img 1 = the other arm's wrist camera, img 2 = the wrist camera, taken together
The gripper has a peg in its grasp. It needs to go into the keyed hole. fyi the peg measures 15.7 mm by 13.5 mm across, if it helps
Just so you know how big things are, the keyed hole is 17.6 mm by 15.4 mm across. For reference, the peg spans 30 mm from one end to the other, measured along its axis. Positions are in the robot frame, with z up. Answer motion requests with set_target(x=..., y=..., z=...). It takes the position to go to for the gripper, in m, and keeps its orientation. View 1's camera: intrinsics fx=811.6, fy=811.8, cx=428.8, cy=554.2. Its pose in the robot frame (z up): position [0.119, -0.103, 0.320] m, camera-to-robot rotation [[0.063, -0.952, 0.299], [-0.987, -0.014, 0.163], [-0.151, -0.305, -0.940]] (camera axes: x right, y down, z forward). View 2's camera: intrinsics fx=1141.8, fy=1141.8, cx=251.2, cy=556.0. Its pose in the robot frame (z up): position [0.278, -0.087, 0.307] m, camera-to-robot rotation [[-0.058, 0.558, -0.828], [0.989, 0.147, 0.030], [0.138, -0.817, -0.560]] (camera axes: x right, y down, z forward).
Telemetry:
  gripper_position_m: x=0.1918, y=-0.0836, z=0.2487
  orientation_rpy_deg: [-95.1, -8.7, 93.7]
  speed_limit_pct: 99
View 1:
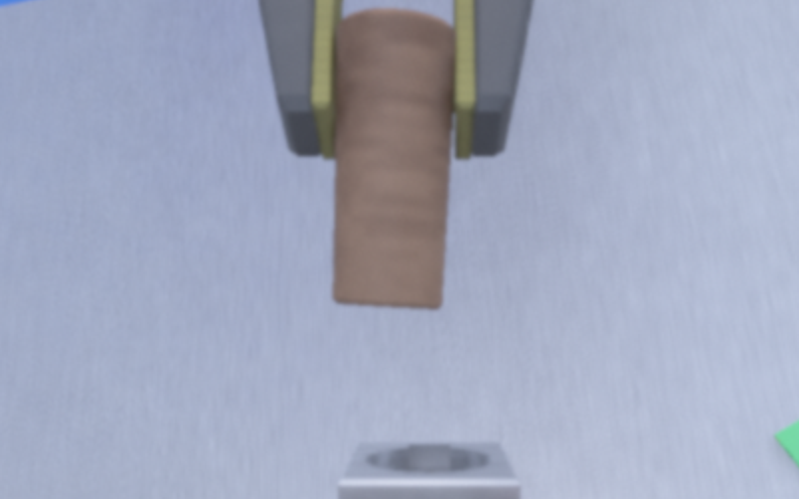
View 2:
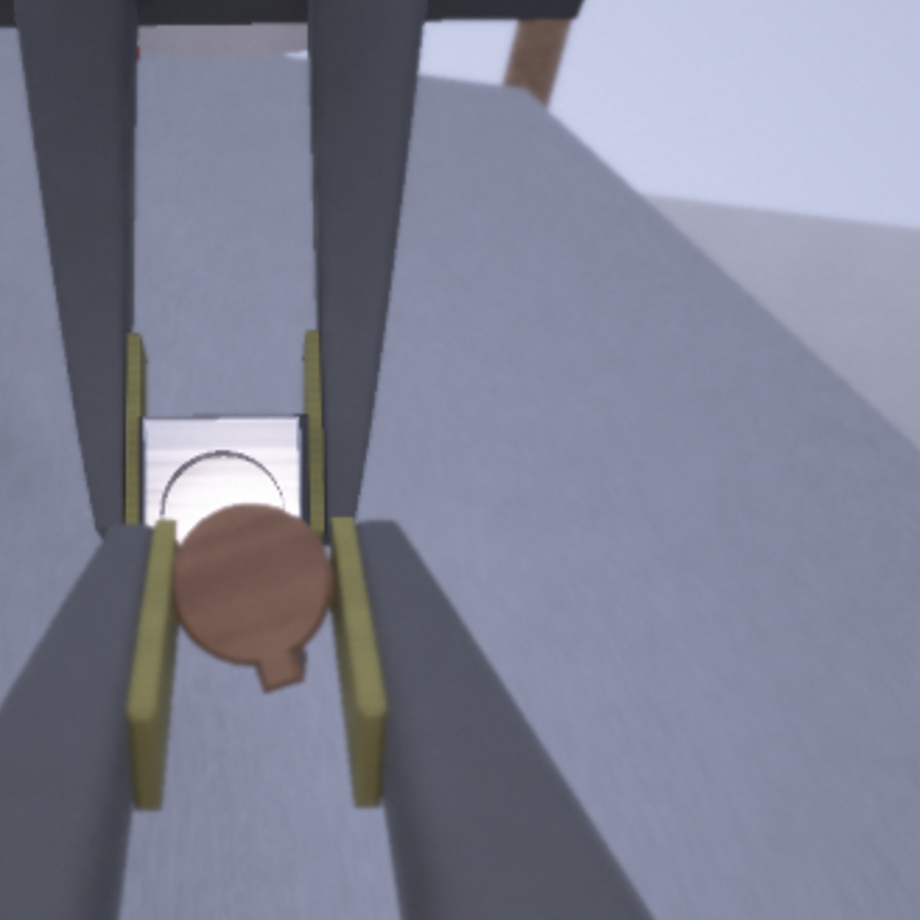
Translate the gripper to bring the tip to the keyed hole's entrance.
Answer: set_target(x=0.1732, y=-0.0894, z=0.2447)
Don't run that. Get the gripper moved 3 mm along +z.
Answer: set_target(x=0.1918, y=-0.0836, z=0.2517)
